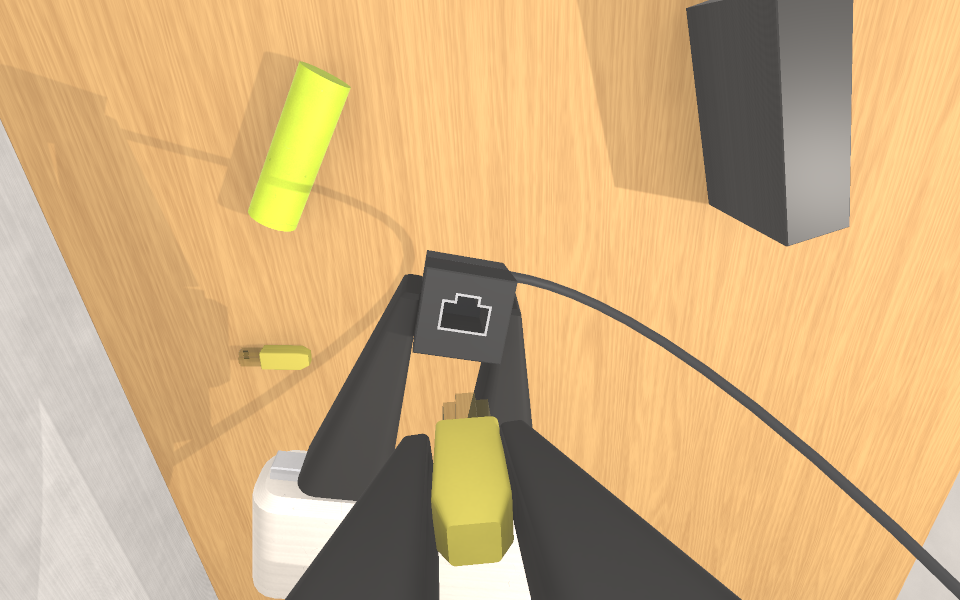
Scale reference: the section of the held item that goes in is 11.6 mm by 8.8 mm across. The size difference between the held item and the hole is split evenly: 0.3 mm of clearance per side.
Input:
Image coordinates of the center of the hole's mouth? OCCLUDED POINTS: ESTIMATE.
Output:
[464, 317]

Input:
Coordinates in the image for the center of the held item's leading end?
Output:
[466, 412]

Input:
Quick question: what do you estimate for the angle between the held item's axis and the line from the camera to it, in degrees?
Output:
27.0

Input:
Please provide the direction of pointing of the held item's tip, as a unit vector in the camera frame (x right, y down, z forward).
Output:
[-0.07, -0.25, 0.97]

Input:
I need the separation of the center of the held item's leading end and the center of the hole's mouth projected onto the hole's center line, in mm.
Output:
11.1

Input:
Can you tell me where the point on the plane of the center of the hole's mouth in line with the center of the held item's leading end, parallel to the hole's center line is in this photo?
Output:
[463, 393]

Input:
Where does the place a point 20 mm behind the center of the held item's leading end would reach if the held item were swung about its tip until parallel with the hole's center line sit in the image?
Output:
[472, 454]

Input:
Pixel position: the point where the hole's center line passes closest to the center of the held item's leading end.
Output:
[467, 330]

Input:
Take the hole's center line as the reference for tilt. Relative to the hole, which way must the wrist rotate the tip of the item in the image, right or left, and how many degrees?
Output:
Left, 2.0 degrees

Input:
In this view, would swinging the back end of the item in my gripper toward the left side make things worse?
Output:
Yes

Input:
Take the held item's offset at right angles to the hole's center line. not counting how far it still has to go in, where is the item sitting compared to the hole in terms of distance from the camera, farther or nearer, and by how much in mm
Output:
farther, 21.8 mm

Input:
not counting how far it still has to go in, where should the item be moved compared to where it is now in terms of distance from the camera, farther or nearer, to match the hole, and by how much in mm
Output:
nearer, 21.8 mm

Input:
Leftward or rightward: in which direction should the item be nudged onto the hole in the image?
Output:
Rightward

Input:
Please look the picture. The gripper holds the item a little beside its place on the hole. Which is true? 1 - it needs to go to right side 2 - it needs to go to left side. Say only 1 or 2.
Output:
1

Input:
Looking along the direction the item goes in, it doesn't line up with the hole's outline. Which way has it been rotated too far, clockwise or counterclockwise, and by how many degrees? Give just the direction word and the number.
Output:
counterclockwise 13.6

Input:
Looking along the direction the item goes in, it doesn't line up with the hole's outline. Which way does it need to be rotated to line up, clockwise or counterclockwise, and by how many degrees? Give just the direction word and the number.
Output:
clockwise 13.6

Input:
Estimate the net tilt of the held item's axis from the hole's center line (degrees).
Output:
2.2
